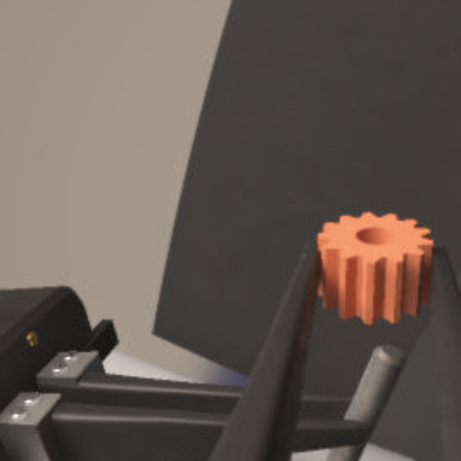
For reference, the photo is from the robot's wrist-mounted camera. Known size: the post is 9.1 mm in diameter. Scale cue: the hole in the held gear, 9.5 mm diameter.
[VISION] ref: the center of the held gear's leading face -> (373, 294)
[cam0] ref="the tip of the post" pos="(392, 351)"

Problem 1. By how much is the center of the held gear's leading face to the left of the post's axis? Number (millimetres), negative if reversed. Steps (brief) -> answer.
Leading end at (373, 294), post at (392, 351)
Gap along the axis ≈ 15.3 mm
Pushed straight on, it lands at (352, 344)
Its miss has a component of 39.9 px left
Scale that way ≈ 3.85 px/mm
Offset = 39.9 / 3.85 = 10.4 mm
Answer: 10.4
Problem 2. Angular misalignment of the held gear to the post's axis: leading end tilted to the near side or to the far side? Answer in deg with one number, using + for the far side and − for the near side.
11
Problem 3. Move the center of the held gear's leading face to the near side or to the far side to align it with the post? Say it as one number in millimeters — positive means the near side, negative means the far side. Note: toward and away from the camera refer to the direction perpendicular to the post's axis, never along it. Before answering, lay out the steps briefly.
Leading end at (373, 294), post at (392, 351)
Gap along the axis ≈ 15.3 mm
Pushed straight on, it lands at (352, 344)
Its miss has a component of 10.1 px to the near side
Scale that way ≈ 1.74 px/mm
Offset = 10.1 / 1.74 = 5.8 mm
Answer: -5.8
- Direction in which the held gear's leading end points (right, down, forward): [-0.04, 0.91, 0.41]
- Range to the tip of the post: 16.8 cm
